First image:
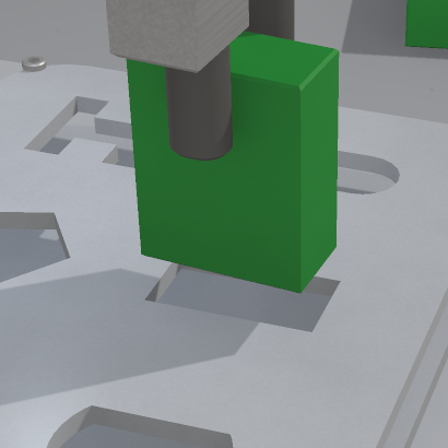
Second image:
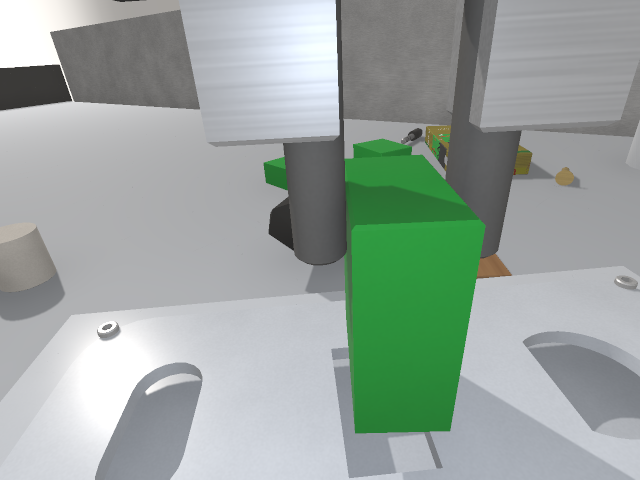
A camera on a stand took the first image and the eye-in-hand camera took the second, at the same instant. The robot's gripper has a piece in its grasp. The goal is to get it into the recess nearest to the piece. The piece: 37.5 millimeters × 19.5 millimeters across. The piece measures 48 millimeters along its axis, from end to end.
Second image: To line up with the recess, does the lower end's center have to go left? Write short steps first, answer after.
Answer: Lower end at (388, 364), recess at (377, 398)
Gap along the axis ≈ 11.6 mm
Pushed straight in, it lands at (387, 396)
Its miss has a component of 9.6 px right
Scale that way ≈ 3.83 px/mm
Offset = 9.6 / 3.83 = 2.5 mm
Final answer: yes
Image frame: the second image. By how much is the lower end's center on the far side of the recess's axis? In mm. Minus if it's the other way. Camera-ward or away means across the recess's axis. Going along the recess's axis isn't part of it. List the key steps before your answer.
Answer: The second image: lower end at (388, 364), recess at (377, 398)
The first image: lower end at (239, 253), recess at (243, 290)
Let g be the gap along the axis, d the offset away from the second image's camera, and s the offset to the right in the second image
s ≈ 2.5 mm
In the second image it looks 8.0 mm out along the axis: 0.63 g + 0.78 d - 0.01 s = 8.0
In the first image it looks 8.1 mm out along the axis: 0.83 g - 0.33 d - 0.46 s = 8.1
Solving: g = 11.5 mm, d = 1.0 mm
Final answer: 1.0
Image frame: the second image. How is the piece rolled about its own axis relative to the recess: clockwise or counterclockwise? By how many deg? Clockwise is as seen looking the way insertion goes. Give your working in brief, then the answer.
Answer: Across its lower end, its midline runs from (352, 365) to (424, 363)
Matched to the recess, that would run from (352, 368) to (423, 361)
So it's rolled about 5° clockwise
Final answer: clockwise, 5°
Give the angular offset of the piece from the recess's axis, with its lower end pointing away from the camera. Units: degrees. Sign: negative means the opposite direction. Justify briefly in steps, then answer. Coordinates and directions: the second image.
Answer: If it were straight, the piece would be seen about 44° from end-on
It's seen about 44° from end-on
Its top leans 44 - 44 = 0°
Final answer: 0
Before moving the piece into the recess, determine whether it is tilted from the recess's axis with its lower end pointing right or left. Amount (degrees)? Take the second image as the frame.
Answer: 0°
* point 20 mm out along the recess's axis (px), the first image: (241, 213)
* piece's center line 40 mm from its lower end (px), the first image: (234, 86)
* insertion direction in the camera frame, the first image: [-0.04, 0.81, 0.58]
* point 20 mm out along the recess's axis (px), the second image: (378, 341)
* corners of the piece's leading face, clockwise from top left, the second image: (348, 318), (410, 316), (445, 430), (357, 432)
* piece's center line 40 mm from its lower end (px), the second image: (394, 220)
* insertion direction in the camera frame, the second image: [0.06, 0.88, 0.47]
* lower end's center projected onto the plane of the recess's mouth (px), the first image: (241, 297)
